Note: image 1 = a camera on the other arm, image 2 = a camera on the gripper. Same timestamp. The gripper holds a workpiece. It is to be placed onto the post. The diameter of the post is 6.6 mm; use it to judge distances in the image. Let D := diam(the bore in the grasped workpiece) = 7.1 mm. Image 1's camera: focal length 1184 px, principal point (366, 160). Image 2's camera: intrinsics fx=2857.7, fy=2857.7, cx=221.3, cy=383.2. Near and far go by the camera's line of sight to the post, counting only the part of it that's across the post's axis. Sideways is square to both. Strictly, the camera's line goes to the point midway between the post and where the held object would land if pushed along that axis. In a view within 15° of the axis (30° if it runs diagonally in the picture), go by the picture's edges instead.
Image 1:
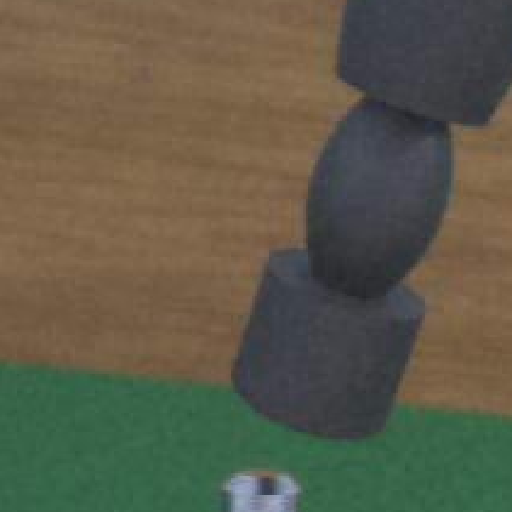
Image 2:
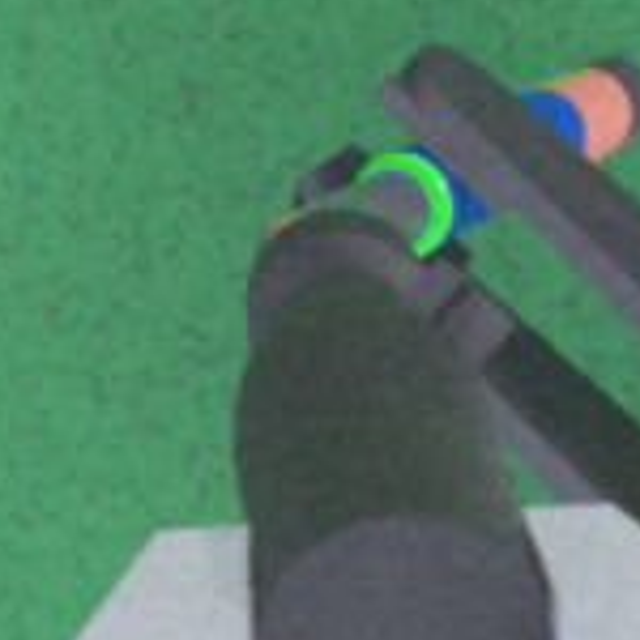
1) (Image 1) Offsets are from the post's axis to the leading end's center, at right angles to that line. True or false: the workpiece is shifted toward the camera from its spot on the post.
True
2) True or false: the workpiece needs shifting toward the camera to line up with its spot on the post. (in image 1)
False
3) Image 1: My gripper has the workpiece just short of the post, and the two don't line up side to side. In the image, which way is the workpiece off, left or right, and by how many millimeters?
Right, 3.3 mm
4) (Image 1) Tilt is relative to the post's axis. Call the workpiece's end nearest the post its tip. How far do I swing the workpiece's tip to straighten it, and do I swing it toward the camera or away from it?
20°, toward the camera
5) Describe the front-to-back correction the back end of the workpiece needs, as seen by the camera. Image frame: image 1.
Leaning away from the camera
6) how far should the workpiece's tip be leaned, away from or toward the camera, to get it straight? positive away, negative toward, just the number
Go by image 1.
-20°
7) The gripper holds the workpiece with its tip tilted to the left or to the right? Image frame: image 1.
The tip is tilted to the left.
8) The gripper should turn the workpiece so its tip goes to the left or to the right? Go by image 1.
So the tip goes to the right.
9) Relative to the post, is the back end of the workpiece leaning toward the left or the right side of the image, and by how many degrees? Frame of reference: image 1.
Toward the right side, 15 degrees
